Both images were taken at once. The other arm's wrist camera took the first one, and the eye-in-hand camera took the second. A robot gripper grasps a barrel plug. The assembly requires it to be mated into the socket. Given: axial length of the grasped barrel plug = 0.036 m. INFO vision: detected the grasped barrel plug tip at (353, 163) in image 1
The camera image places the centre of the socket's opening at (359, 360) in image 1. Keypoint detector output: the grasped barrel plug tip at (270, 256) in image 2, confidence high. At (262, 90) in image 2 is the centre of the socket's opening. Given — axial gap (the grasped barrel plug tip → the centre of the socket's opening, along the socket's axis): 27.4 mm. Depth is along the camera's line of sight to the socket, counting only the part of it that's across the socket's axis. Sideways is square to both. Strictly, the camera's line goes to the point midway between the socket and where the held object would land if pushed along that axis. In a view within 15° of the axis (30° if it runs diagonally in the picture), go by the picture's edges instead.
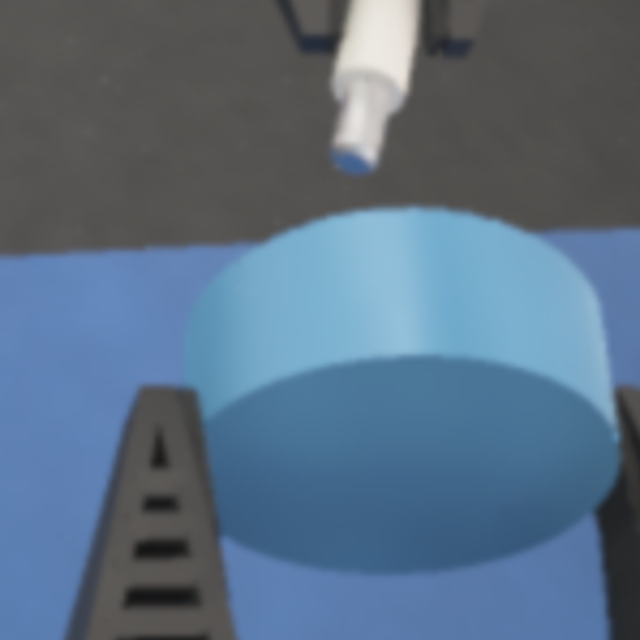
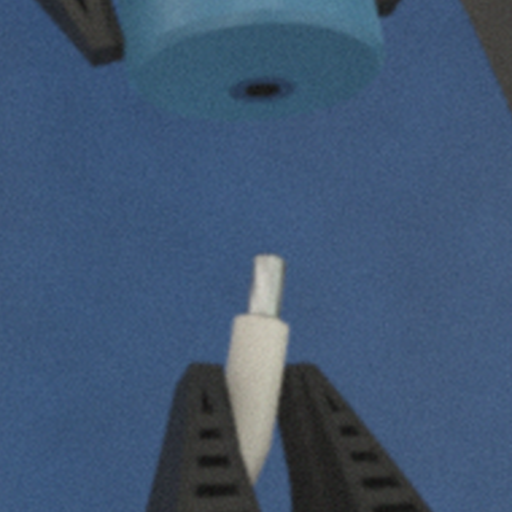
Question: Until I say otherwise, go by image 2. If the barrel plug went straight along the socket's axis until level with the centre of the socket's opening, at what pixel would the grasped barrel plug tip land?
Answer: (253, 92)
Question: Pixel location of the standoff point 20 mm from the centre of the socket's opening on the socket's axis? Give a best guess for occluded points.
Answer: (275, 208)
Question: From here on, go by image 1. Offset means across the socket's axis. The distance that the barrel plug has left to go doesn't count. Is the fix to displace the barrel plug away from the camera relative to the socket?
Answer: No
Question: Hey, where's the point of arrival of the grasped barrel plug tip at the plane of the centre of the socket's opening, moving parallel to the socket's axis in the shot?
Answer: (366, 368)
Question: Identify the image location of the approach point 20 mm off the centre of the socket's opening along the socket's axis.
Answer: (350, 205)
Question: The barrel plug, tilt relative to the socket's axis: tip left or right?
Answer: left
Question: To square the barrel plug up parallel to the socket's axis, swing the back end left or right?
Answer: left
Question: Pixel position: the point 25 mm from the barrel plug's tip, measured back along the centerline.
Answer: (384, 9)
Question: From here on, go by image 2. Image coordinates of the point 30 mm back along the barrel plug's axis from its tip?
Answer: (241, 445)
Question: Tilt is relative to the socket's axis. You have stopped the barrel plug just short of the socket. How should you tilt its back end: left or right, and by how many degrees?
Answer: Right, 10.5°
